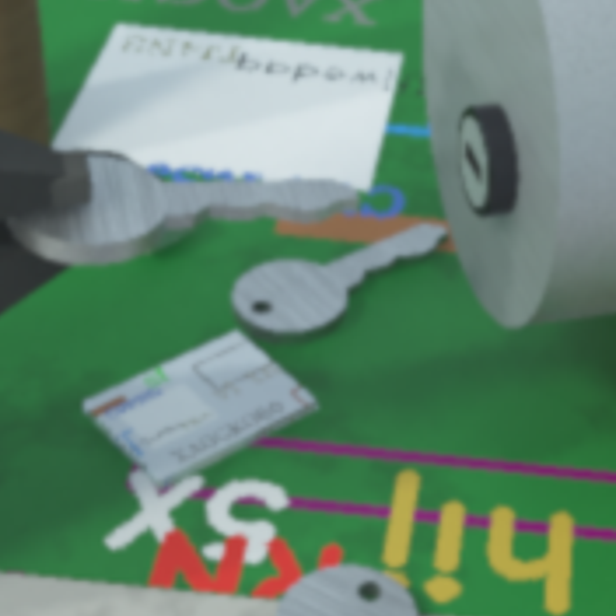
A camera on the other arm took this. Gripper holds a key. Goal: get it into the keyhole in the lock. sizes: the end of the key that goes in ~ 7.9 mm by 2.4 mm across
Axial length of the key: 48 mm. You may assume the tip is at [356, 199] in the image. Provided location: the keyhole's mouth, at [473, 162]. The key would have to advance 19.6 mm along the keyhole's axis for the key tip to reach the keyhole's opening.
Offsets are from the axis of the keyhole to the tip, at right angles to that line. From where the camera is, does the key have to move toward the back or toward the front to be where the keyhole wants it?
back
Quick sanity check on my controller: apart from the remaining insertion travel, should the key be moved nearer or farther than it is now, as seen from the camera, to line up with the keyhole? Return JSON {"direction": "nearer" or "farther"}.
{"direction": "farther"}
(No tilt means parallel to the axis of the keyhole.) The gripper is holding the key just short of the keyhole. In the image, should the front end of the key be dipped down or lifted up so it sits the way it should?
up
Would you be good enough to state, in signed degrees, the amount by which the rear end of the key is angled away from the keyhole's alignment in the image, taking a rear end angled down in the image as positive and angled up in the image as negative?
-5°
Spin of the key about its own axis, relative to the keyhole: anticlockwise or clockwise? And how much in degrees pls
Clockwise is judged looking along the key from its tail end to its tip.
Unclear from this view: probably between 5° clockwise and 25° anticlockwise. I'd look again from closer, or from another side.
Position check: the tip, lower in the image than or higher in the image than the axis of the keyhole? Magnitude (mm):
4 mm lower
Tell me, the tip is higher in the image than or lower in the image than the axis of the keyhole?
lower
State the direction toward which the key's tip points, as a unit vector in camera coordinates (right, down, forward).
[0.93, -0.02, 0.37]
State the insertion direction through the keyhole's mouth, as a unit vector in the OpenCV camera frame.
[0.94, -0.11, 0.32]
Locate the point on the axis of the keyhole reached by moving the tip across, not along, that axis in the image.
[346, 176]
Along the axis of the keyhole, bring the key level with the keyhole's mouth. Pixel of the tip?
[484, 184]
